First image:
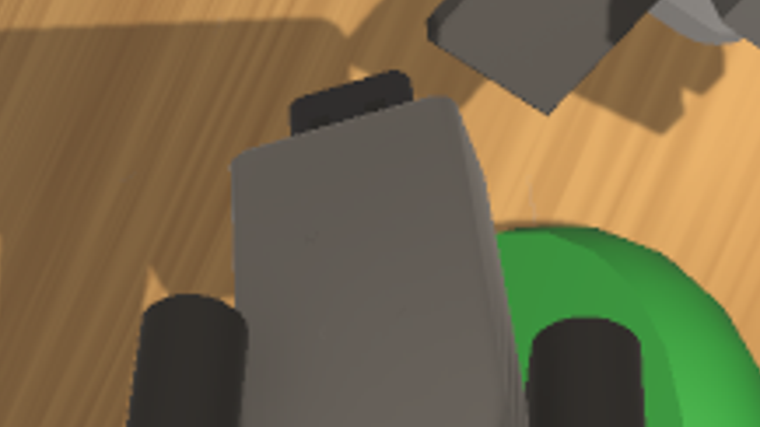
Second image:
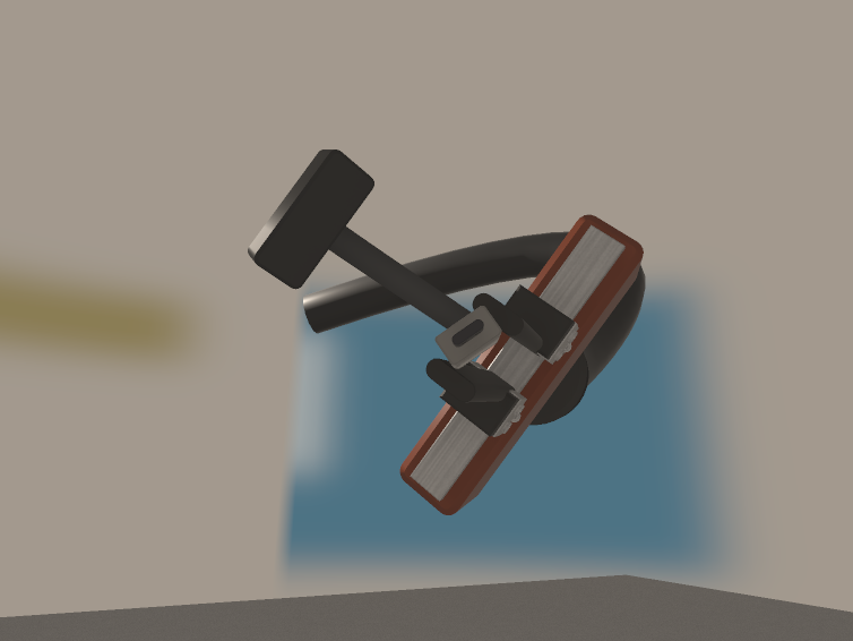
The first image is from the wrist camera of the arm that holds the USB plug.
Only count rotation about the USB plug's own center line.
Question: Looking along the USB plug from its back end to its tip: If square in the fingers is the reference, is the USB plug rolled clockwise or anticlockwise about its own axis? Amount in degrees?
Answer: Anticlockwise, 19 degrees

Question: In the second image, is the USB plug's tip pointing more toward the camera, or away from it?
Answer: Toward
